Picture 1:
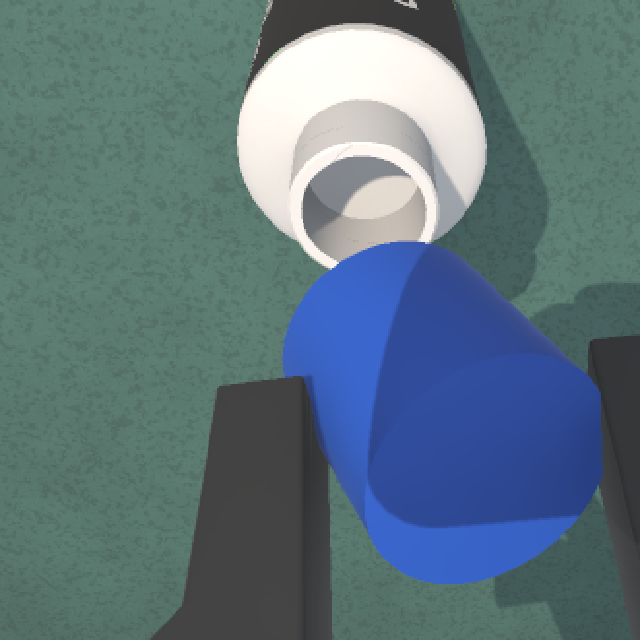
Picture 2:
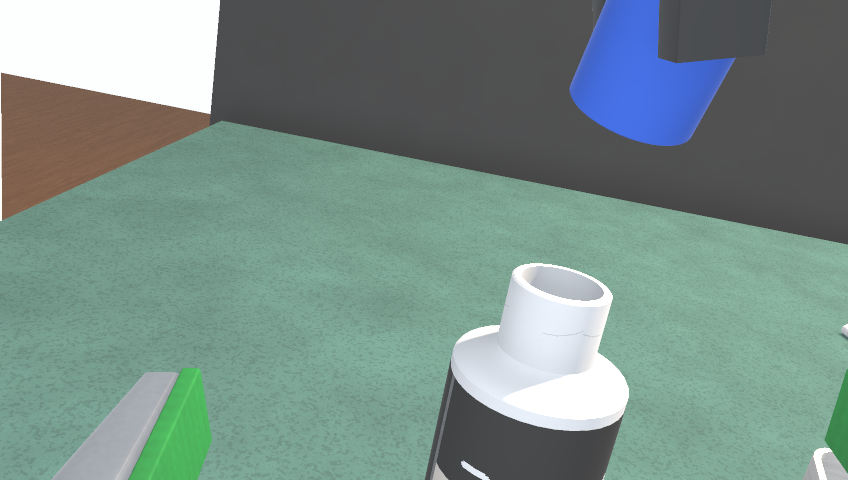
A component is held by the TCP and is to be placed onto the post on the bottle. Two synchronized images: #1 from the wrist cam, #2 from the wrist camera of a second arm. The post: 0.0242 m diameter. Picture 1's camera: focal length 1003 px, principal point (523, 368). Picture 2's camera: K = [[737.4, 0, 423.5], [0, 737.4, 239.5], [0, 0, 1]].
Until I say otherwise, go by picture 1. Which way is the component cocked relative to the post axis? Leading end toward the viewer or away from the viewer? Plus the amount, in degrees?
Away, 6°
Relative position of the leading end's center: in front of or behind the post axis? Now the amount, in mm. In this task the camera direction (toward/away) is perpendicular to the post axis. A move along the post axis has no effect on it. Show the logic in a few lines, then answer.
Picture 1: leading end at (392, 344), post at (364, 213)
Picture 2: leading end at (630, 109), post at (562, 282)
Let g be the gap along the axis, d the offset away from picture 1's camera, and s the offset to the right in picture 1
s ≈ 3.5 mm
In picture 1 it looks 16.1 mm out along the axis: 0.46 g + 0.89 d - 0.02 s = 16.1
In picture 2 it looks 39.6 mm out along the axis: 0.94 g - 0.07 d - 0.33 s = 39.6
Solving: g = 43.1 mm, d = -4.1 mm
So: In front, 4.1 mm
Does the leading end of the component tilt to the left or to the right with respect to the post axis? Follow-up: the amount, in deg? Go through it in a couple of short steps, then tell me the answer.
Leading end at (392, 344)
20 mm back along its center line: (456, 426)
If it were straight, that would be at (397, 449)
The difference has a component of 60.0 px to the right
At about 9.22 px/mm, that's 60.0 / 9.22 = 6.5 mm
Its tail end leans asin(6.5 / 20) = 19° that way, so its leading end points to the left
So: Left, 19°
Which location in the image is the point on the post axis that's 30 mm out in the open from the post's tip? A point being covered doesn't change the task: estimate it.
(364, 315)
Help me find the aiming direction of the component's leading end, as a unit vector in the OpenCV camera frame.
[-0.45, -0.46, 0.76]
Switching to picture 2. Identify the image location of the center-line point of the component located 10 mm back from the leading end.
(650, 68)
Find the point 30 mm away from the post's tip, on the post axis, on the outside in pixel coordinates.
(594, 161)
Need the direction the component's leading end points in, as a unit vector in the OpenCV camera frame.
[-0.25, 0.75, 0.61]
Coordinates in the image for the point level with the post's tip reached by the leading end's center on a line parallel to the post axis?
(580, 291)
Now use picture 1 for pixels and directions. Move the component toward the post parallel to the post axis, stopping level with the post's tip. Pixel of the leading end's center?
(385, 191)
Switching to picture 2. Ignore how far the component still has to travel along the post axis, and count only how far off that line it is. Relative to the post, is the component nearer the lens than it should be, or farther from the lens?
Nearer
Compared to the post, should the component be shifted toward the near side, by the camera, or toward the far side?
Toward the far side, 2.5 mm.
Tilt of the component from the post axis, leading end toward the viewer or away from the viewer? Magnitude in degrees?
Away, 17°
